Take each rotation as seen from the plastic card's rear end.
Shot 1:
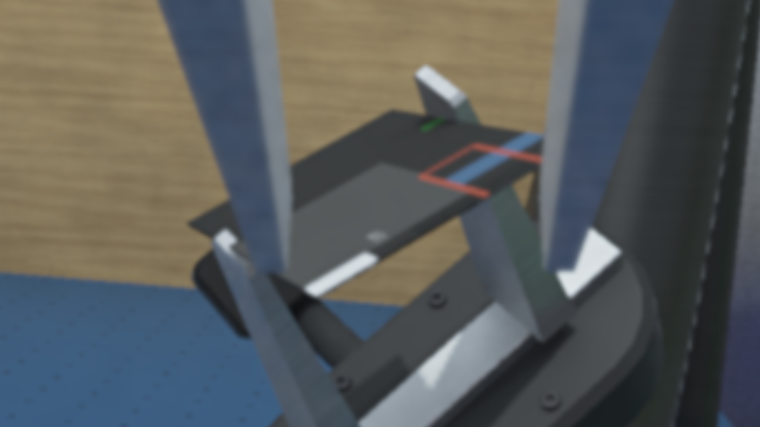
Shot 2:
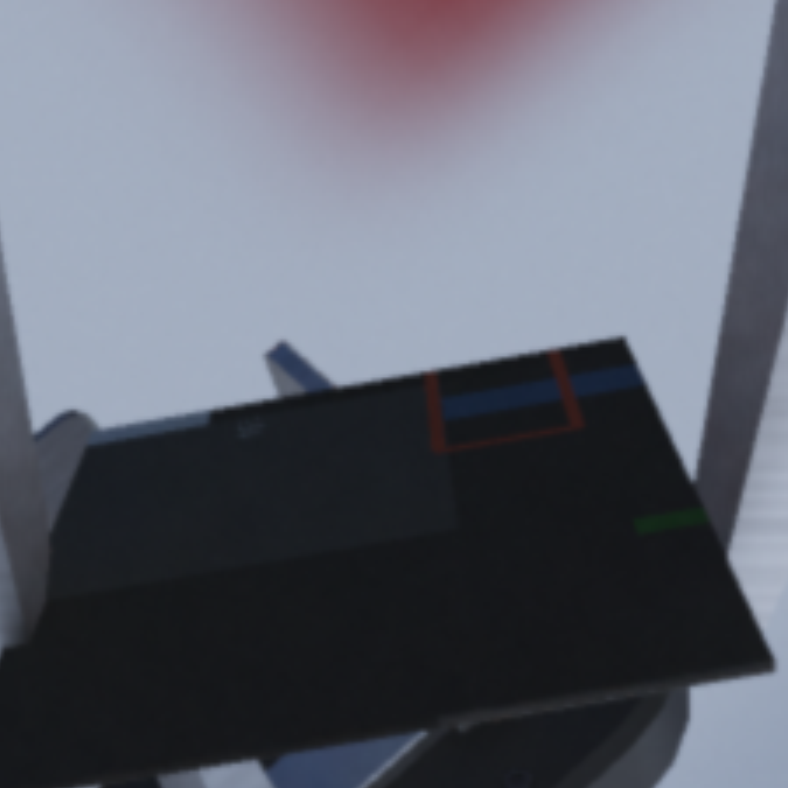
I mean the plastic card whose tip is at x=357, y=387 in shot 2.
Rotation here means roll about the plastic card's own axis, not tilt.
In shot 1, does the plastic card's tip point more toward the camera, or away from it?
Toward
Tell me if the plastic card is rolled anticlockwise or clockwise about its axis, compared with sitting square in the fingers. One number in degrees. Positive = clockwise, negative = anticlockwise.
-10
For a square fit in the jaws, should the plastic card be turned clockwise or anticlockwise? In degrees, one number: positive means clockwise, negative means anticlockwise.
10
